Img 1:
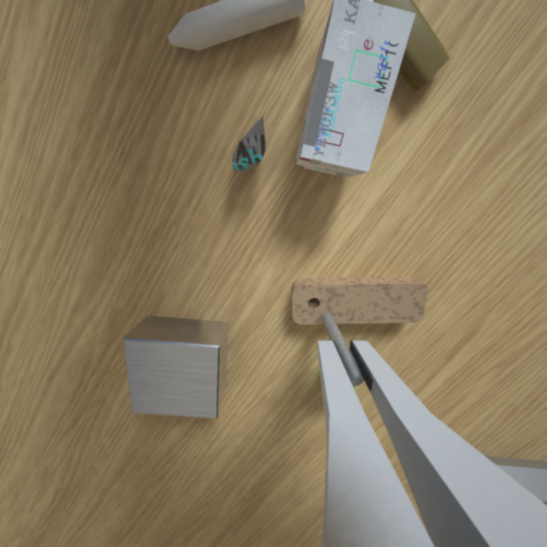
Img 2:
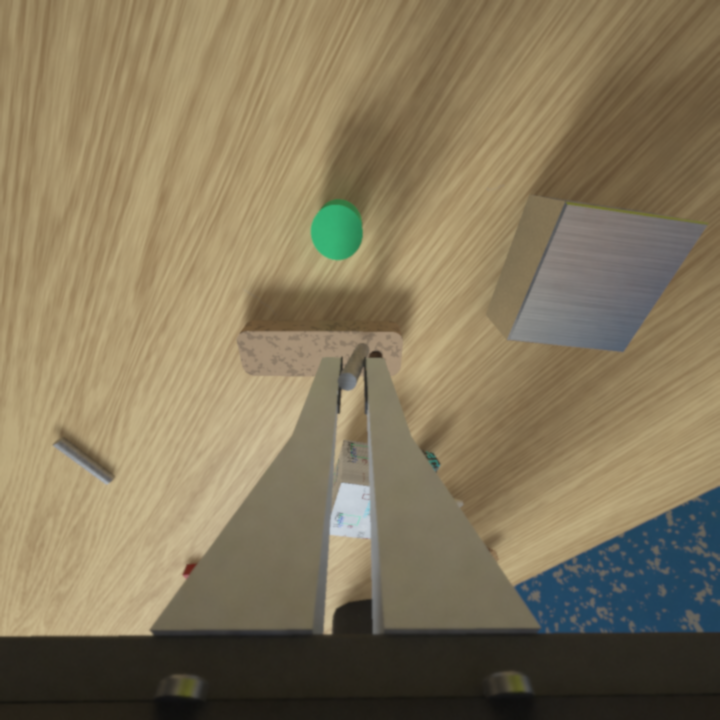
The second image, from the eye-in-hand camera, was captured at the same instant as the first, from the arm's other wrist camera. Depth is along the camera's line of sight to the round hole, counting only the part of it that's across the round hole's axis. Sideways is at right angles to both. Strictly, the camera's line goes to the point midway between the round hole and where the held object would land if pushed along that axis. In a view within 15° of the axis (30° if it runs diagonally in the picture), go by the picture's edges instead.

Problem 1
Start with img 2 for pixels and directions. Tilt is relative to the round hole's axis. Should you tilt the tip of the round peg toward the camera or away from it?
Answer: toward
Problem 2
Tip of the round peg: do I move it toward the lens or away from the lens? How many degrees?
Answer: Toward the lens, 15°
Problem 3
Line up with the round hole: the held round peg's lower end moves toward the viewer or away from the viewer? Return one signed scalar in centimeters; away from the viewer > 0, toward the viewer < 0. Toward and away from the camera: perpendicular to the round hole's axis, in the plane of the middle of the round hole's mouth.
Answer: +0.6
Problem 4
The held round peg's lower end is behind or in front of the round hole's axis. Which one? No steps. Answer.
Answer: in front
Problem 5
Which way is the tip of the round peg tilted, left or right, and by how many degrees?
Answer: Right, 7 degrees
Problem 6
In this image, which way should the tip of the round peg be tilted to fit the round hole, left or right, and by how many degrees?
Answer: Left, 7 degrees
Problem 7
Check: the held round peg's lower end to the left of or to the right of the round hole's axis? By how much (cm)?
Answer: 0.5 cm left
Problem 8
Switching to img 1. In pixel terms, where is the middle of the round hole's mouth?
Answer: (314, 303)
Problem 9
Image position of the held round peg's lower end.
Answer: (326, 317)
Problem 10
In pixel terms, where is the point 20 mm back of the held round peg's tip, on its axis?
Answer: (341, 349)
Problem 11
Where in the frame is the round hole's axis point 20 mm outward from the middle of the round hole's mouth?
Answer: (321, 323)
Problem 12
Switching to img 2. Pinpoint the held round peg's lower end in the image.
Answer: (362, 349)
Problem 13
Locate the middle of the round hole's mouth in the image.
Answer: (375, 356)
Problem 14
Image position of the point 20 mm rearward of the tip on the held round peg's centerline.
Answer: (354, 365)
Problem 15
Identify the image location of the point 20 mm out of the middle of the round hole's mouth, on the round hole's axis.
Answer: (378, 385)
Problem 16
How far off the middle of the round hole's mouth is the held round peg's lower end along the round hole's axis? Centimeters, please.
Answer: 0.4 cm
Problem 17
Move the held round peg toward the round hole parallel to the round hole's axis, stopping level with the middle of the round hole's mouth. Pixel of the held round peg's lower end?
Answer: (362, 344)
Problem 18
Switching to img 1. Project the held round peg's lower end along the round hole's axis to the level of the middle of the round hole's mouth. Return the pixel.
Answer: (324, 313)
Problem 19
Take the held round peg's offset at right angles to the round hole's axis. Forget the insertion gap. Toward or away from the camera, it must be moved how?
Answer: Toward the camera
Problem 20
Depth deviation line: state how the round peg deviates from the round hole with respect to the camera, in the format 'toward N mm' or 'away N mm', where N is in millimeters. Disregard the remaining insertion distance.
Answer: away 7 mm
